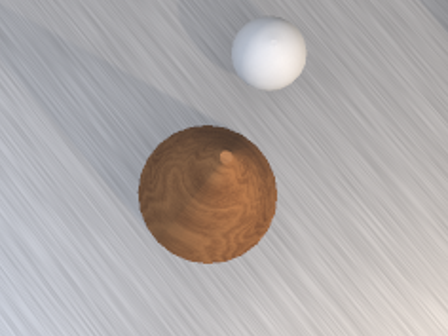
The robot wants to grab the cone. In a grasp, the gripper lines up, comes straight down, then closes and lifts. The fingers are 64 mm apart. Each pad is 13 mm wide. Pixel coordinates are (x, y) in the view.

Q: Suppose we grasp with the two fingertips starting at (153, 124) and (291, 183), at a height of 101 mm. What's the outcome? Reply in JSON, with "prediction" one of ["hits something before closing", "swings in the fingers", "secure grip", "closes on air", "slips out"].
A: {"prediction": "secure grip"}
